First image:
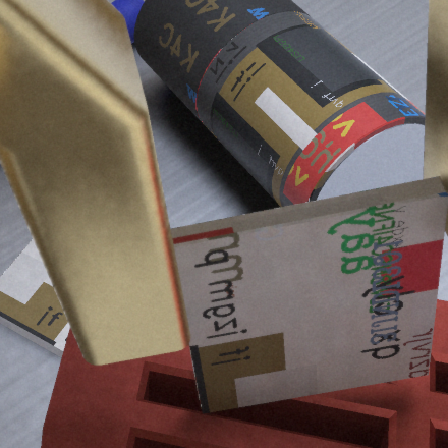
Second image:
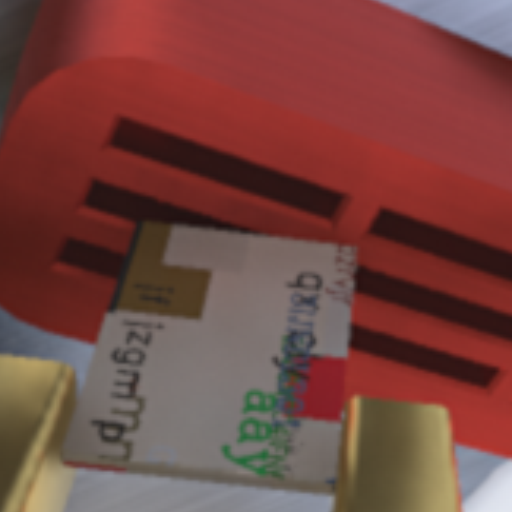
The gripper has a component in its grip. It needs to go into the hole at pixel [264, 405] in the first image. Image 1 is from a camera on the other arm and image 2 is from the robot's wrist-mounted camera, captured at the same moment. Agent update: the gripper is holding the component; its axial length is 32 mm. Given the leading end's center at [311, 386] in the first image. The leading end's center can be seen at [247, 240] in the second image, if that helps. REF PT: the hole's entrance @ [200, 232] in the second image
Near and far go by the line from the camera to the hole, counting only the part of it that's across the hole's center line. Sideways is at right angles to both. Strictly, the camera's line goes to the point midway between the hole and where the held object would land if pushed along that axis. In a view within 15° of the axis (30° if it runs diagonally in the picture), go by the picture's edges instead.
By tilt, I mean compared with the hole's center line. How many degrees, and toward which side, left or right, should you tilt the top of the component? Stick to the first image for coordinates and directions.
6 degrees, right
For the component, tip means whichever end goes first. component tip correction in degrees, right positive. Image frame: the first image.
-6
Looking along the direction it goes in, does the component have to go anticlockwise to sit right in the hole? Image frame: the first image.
No
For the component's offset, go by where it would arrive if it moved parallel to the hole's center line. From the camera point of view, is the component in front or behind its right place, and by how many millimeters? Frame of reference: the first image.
Behind, 2.6 mm
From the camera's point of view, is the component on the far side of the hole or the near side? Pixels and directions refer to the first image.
The far side
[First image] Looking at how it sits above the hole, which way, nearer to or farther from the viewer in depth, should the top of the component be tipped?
Away from the viewer
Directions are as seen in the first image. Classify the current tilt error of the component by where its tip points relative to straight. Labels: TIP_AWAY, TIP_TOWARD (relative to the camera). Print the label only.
TIP_AWAY
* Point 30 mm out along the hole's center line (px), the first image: [292, 229]
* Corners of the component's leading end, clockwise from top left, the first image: [198, 397], [421, 358], [428, 375], [202, 414]
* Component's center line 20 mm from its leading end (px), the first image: [307, 285]
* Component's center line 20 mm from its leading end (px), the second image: [219, 374]
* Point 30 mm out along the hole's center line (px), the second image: [194, 437]
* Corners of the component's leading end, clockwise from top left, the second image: [137, 219], [356, 246], [354, 260], [137, 234]
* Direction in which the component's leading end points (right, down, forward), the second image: [0.04, -0.62, 0.78]
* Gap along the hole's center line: 1.9 mm
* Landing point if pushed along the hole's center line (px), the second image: [247, 229]
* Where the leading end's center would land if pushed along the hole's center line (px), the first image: [309, 396]
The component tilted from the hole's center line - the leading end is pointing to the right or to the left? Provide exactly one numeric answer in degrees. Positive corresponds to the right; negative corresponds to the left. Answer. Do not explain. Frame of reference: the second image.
8
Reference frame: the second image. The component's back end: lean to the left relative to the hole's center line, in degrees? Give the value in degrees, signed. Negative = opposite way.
8
